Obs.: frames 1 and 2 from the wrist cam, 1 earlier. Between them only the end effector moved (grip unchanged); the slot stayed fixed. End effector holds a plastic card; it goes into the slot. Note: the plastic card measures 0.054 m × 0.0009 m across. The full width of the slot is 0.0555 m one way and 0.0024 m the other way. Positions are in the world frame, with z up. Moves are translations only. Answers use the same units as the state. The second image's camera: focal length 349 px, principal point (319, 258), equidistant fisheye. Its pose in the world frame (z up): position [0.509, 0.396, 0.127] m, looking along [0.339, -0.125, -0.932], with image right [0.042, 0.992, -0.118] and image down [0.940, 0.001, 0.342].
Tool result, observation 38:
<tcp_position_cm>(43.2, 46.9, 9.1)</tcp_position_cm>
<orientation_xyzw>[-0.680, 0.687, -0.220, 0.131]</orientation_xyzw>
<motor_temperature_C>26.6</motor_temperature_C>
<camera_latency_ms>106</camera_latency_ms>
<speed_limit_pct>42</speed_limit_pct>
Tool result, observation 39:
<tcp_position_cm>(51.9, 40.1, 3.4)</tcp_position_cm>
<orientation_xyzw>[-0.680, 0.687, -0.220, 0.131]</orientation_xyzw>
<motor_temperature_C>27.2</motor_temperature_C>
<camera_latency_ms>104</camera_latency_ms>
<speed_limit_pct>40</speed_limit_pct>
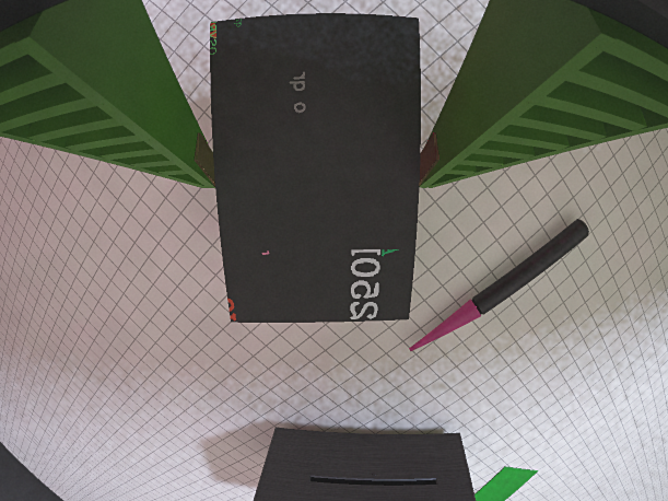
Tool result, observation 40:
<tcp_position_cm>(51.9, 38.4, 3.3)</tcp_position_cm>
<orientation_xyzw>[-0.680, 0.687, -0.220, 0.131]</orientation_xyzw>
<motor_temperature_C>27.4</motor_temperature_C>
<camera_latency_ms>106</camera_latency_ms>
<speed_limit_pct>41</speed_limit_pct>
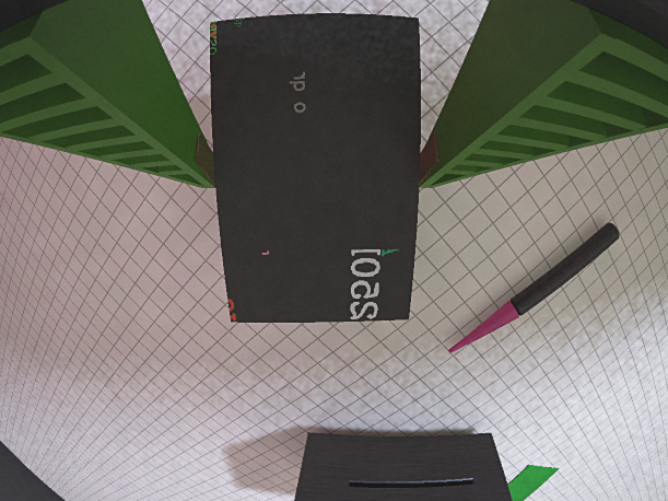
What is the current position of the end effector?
(51.9, 38.4, 3.3)
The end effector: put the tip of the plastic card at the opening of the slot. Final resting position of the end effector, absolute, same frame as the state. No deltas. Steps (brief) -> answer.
Now at (51.9, 38.4, 3.3)
Move by (8.4, 3.7, 0.1)
x: 51.9 + 8.4 = 60.3
y: 38.4 + 3.7 = 42.1
z: 3.3 + 0.1 = 3.4
Answer: (60.3, 42.1, 3.4)
